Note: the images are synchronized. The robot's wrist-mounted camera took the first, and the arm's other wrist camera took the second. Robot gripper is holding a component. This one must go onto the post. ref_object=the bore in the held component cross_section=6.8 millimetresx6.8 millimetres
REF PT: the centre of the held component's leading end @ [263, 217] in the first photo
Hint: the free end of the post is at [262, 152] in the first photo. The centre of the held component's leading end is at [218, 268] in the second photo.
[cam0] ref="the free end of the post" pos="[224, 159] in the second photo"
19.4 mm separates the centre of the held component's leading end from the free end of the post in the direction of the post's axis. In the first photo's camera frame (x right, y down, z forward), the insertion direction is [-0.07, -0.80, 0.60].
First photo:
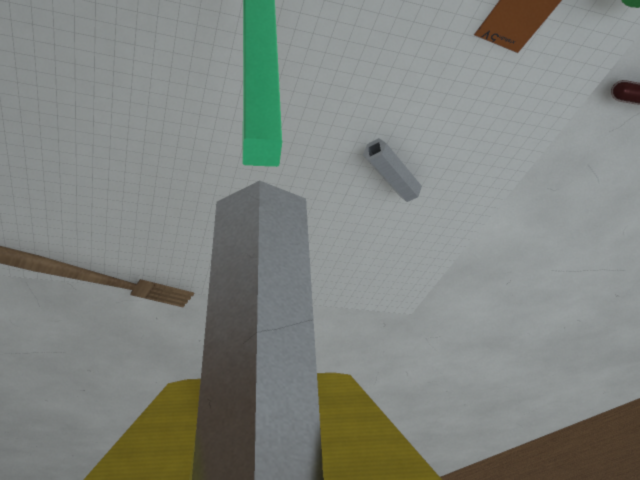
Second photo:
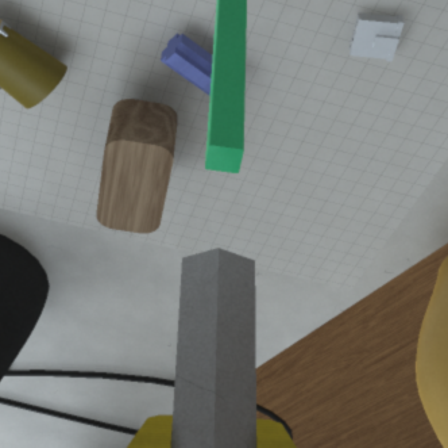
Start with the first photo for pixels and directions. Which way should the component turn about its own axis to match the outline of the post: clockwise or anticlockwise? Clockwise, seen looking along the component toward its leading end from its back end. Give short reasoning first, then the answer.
Across its leading end, its midline runs from [219, 218] to [306, 215]
Matched to the post, that would run from [219, 214] to [305, 219]
So it's rolled about 7° anticlockwise
=> clockwise

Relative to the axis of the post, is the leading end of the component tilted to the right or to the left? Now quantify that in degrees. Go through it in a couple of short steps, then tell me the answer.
Leading end at [263, 217]
30 mm back along its center line: [260, 413]
If it were straight, that would be at [267, 426]
The difference has a component of 6.3 px to the left
At about 9.24 px/mm, that's 6.3 / 9.24 = 0.7 mm
Its back end leans asin(0.7 / 30) = 1° that way, so its leading end points to the right
=> right, 1 degree

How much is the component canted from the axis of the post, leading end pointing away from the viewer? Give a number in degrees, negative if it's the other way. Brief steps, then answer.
If it were straight, the component would be seen about 51° from end-on
It's seen about 44° from end-on
Its back end leans 51 - 44 = 7° toward the viewer, so its leading end points away from the viewer
=> 7

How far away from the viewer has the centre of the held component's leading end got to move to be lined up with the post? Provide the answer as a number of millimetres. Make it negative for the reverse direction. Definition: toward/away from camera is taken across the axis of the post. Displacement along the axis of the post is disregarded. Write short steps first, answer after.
The first photo: leading end at [263, 217], post at [262, 152]
The second photo: leading end at [218, 268], post at [224, 159]
Let g be the gap along the axis, d the offset away from the first photo's camera, and s the offset to the right in the first photo
s ≈ -0.1 mm
In the first photo it looks 8.9 mm out along the axis: 0.7 g + 0.71 d = 8.9
In the second photo it looks 18.5 mm out along the axis: 0.71 g - 0.7 d - 0.03 s = 18.5
Solving: g = 19.5 mm, d = -6.7 mm
=> 6.7
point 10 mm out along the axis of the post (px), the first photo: [263, 197]
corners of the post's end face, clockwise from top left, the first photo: [243, 138], [282, 140], [279, 166], [242, 165]
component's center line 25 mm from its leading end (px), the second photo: [214, 414]
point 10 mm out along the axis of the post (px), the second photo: [222, 200]
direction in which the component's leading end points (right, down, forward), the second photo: [0.05, -0.76, 0.65]
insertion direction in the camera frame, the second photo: [0.07, -0.68, 0.73]
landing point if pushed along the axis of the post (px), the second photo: [222, 184]
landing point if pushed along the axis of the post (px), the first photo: [260, 122]
